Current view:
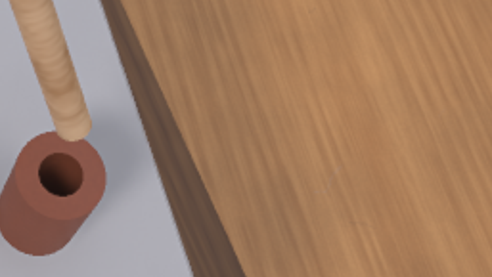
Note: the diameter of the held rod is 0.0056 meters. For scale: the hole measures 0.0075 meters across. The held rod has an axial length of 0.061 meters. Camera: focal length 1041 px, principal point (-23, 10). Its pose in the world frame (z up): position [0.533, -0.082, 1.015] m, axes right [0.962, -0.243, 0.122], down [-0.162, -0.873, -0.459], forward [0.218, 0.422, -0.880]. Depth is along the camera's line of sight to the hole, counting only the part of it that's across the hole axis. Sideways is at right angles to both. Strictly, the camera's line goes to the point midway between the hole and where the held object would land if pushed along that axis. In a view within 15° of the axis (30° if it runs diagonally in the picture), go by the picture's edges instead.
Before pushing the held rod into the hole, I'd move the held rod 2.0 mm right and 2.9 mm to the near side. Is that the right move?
Not yet. Swing the held rod's rear end 28° right and 3° to the near side, pivoting on its bottom. Then make that move, and slide it straight in.
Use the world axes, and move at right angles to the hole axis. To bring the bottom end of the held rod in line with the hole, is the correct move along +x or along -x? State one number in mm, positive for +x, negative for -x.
-0.6
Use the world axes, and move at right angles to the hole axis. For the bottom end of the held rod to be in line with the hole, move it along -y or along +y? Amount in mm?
-y, 3.5 mm
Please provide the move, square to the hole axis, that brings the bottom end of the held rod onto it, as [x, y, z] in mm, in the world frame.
[-0.6, -3.5, 0.0]
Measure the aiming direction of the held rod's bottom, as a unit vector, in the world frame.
[0.30, -0.36, -0.88]
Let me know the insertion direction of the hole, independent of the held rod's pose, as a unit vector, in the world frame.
[0.00, 0.00, -1.00]
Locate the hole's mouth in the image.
(60, 174)
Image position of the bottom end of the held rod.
(73, 126)
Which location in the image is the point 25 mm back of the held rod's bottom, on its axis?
(36, 17)
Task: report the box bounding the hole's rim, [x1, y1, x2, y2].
[38, 152, 83, 196]
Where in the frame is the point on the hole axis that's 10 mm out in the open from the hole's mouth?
(73, 153)
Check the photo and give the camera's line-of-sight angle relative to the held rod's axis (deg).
39°
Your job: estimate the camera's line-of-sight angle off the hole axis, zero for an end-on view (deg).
22°
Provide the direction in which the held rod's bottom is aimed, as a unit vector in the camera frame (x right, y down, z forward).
[0.27, 0.67, 0.69]
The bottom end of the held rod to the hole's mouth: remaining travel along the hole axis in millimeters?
12.5 mm
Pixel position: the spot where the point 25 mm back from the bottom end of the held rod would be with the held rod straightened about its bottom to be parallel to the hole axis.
(112, 58)
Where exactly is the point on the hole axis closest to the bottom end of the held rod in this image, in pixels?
(76, 148)
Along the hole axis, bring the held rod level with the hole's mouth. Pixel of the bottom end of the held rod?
(58, 153)
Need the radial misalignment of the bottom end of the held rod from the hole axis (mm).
3.6 mm
